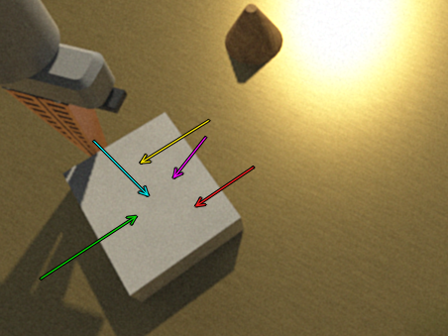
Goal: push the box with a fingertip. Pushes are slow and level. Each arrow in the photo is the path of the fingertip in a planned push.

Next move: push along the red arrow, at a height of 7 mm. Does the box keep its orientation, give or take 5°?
No.
